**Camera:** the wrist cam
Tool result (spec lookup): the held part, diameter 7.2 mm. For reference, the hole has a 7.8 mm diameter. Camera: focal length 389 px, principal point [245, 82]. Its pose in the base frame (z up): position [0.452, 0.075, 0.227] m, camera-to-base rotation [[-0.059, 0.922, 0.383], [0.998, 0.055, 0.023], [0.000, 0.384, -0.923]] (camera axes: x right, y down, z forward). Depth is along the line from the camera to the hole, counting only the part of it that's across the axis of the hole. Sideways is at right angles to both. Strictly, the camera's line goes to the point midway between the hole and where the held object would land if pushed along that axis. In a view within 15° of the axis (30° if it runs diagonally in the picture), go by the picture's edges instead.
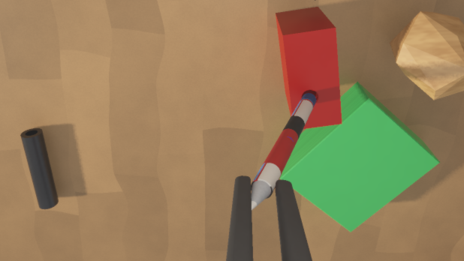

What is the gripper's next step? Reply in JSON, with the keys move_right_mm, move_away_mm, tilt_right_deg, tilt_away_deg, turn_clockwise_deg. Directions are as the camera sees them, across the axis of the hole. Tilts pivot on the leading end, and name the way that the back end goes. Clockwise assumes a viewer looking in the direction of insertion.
{"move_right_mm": 0.5, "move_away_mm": -0.3, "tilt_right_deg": 17, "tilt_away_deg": 11, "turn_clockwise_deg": 0}

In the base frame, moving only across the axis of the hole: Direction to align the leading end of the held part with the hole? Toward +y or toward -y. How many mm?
+y, 0.4 mm

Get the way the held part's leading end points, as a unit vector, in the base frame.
[0.04, 0.33, -0.94]

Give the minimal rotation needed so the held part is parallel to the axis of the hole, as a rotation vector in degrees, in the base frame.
[-19, 2, 0]
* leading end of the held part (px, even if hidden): [309, 99]
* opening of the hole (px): [310, 97]
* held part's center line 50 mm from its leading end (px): [285, 143]
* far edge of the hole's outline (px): [312, 103]
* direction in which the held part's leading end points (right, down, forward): [0.33, -0.30, 0.89]
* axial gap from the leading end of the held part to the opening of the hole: 1.0 mm
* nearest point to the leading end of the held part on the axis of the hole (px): [310, 98]
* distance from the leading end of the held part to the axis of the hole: 0.6 mm
